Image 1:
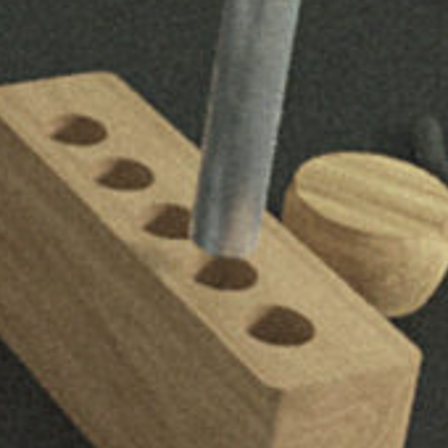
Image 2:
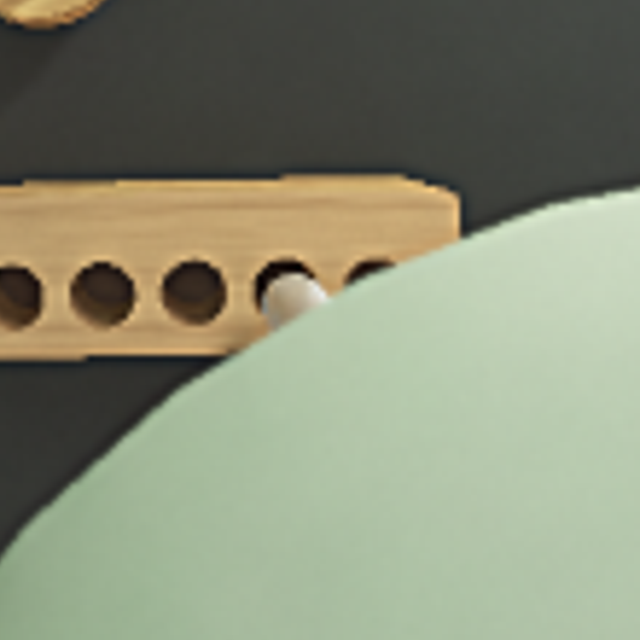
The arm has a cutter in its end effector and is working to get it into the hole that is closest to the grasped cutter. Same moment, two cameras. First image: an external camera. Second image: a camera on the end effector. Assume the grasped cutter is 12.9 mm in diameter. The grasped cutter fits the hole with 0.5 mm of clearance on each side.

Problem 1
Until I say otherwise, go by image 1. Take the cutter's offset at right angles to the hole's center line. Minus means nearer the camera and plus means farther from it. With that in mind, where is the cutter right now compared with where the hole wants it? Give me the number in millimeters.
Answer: -1.9 mm
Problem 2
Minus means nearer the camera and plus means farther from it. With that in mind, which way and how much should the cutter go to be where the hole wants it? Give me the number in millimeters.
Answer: +1.9 mm
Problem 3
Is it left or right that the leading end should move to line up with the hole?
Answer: right
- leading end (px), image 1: (222, 244)
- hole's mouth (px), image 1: (221, 271)
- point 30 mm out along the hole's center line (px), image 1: (243, 134)
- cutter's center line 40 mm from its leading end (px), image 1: (252, 57)
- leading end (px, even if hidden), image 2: (293, 305)
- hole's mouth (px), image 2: (285, 291)
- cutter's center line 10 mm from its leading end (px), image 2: (297, 312)
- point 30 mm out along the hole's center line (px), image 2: (298, 314)
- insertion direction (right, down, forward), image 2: [0.00, -0.27, 0.96]
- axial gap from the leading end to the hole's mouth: 7.1 mm
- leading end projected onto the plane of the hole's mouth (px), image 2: (290, 300)
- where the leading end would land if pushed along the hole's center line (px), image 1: (216, 275)
